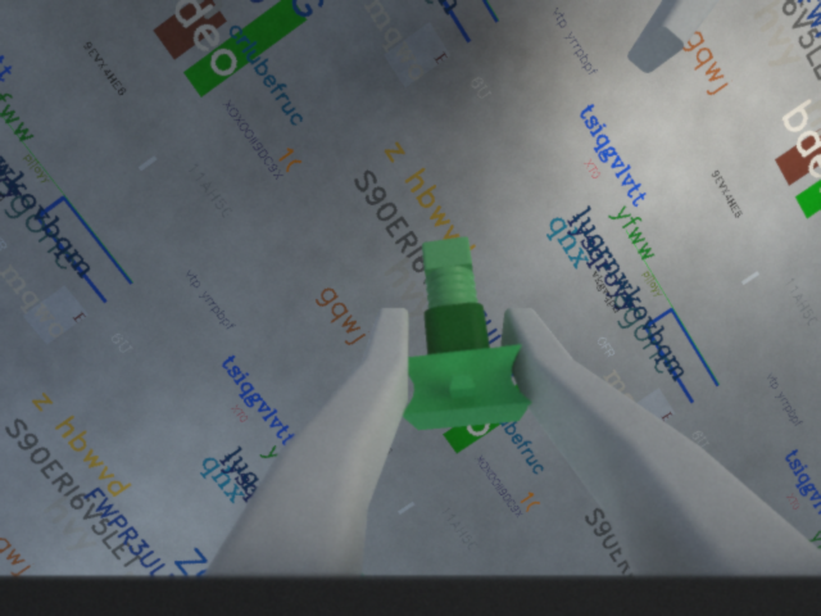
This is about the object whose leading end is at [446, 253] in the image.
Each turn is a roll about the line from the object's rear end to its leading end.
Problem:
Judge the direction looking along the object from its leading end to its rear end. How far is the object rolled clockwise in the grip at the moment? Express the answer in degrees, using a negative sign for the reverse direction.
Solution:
+9

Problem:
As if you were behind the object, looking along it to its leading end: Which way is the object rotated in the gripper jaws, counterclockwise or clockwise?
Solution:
Counterclockwise

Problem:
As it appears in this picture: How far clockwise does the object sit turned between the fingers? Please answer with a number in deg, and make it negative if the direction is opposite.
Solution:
-9
